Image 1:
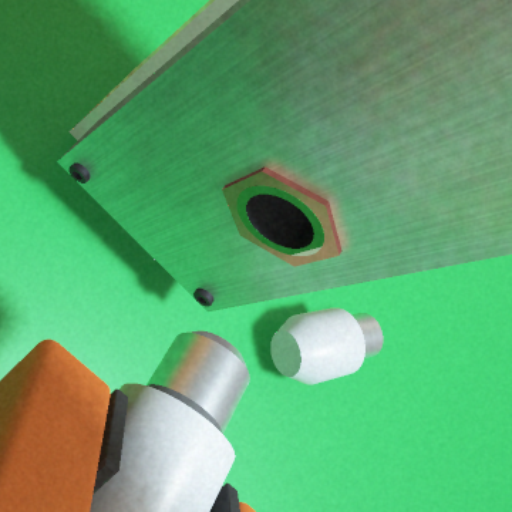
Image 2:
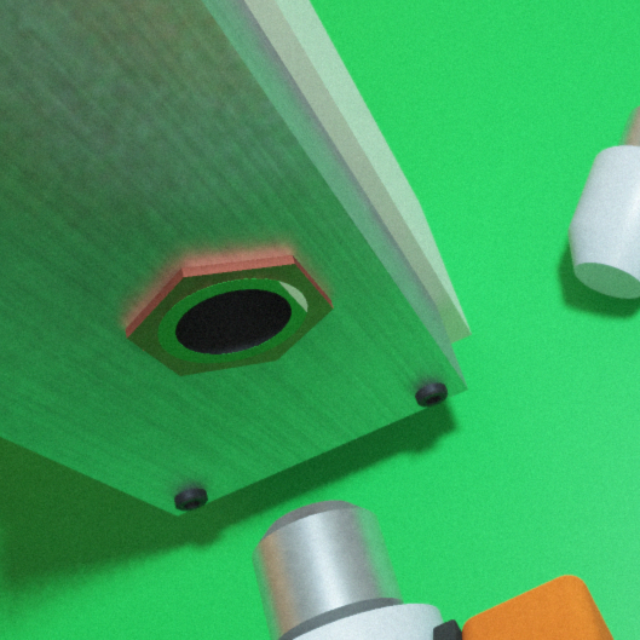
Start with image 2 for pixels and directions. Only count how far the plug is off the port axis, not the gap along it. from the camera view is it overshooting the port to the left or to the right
to the right

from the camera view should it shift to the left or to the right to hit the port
to the left

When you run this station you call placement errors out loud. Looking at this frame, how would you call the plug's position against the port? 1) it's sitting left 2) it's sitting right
2

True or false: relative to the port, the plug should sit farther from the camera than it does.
True

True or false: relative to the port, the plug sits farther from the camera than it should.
False

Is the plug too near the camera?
Yes

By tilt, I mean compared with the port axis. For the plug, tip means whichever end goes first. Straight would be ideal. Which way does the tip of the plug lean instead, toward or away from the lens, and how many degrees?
Away from the lens, 2°

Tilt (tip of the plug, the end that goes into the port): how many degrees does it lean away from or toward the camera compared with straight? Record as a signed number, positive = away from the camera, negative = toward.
2°
